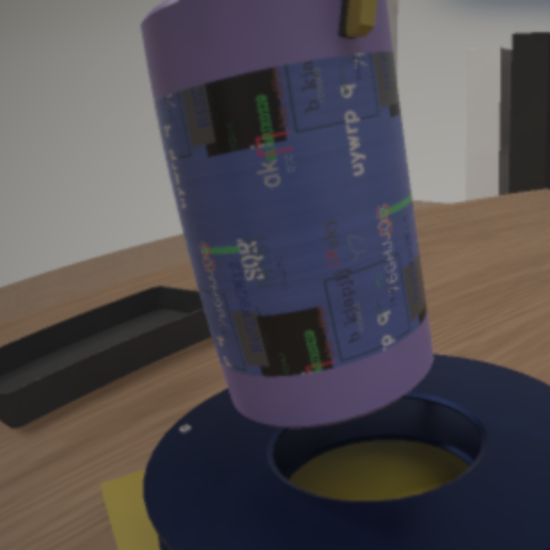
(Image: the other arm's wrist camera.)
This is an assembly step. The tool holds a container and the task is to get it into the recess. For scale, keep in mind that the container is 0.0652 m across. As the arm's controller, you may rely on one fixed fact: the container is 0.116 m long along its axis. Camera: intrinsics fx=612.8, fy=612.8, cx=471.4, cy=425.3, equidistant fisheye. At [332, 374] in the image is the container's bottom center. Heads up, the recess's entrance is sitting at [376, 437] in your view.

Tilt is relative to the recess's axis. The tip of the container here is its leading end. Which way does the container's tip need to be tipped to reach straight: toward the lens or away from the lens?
Toward the lens, by 4°.

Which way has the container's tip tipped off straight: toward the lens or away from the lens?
Away from the lens, by 4°.

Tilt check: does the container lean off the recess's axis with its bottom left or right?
right

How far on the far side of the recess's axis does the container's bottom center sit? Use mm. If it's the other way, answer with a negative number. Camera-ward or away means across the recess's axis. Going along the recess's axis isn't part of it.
-2

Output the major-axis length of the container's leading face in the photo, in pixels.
191

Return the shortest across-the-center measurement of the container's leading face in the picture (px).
86

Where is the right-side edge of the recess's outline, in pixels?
[479, 428]

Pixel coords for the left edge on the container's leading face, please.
[240, 393]

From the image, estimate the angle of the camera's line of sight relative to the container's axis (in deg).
64

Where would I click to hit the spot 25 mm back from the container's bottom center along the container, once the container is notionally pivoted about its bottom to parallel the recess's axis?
[326, 298]

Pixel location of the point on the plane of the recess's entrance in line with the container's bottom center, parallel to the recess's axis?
[339, 443]
